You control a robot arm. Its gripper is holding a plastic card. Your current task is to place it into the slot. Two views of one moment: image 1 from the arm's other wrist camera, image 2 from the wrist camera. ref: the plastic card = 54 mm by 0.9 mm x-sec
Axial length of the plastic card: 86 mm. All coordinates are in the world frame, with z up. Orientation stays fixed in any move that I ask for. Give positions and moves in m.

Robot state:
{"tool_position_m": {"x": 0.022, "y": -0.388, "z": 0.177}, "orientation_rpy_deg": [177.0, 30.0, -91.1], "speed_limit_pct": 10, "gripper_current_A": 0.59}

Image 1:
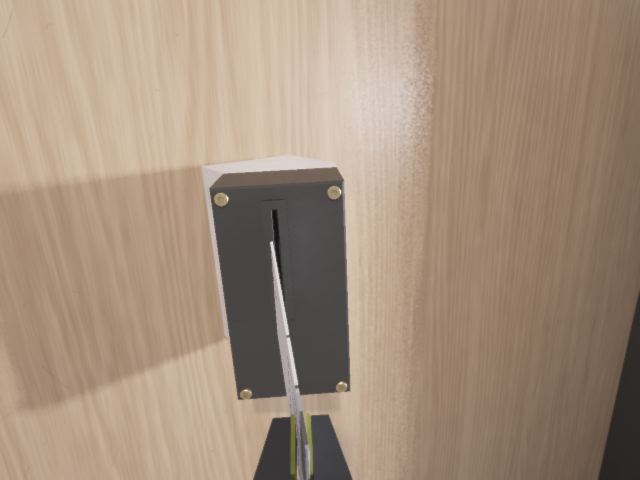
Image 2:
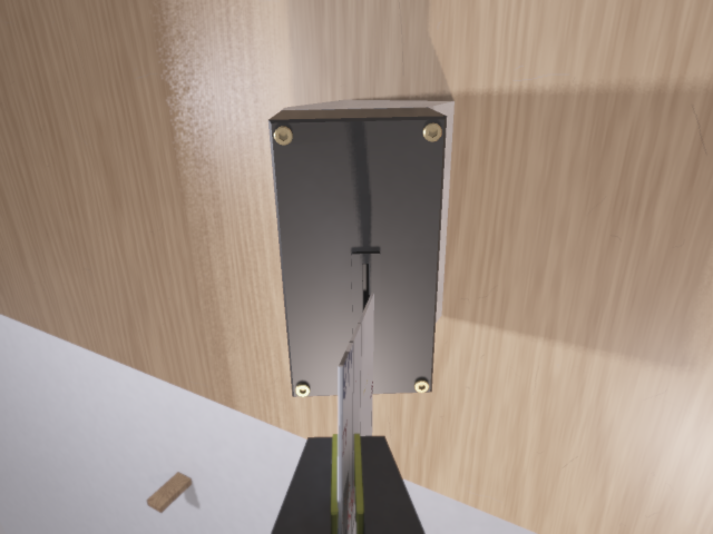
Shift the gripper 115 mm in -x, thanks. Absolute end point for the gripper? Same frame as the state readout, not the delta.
{"x": -0.093, "y": -0.388, "z": 0.177}
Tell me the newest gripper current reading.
0.59 A
